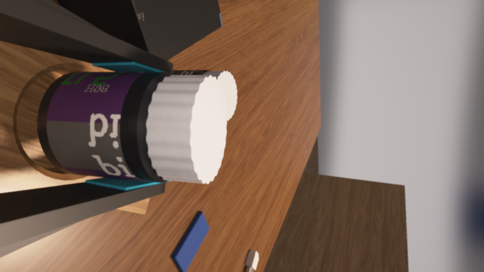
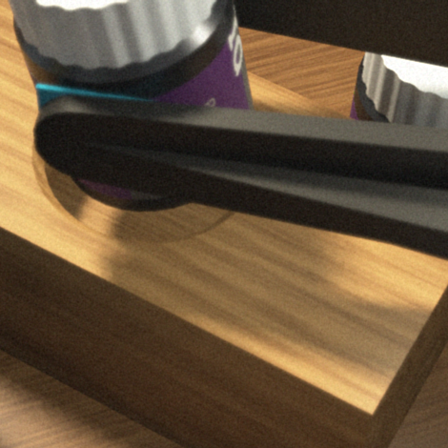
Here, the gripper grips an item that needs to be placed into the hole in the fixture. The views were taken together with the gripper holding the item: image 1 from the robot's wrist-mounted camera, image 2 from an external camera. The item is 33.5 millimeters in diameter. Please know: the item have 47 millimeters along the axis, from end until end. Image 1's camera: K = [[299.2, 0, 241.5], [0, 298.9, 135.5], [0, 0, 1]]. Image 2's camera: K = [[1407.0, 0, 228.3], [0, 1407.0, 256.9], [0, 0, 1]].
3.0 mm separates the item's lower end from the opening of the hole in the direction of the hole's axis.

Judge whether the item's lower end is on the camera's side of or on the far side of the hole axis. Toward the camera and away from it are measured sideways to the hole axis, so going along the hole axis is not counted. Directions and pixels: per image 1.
Camera's side

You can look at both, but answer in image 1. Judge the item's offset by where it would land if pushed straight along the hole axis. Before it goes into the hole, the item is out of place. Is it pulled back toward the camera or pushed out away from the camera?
Pulled back

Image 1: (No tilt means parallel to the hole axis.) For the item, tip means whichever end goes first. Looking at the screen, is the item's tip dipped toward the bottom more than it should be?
Yes

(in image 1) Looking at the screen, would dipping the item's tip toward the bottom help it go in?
No

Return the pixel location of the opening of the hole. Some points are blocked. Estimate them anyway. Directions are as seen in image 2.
[147, 151]

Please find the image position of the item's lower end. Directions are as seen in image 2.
[160, 141]

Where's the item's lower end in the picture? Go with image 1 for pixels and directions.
[77, 123]

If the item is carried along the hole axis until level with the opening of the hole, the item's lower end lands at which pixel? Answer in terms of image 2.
[160, 152]

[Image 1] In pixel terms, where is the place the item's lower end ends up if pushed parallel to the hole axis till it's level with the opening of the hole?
[71, 122]

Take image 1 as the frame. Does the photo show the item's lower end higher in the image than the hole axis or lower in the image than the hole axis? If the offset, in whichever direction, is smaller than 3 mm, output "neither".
neither

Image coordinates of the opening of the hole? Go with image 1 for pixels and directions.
[77, 122]

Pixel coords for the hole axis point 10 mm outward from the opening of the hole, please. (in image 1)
[98, 124]

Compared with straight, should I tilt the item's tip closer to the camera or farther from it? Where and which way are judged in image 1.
Farther from the camera.

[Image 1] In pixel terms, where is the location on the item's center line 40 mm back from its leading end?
[189, 128]

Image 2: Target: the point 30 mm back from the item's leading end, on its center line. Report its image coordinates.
[124, 15]
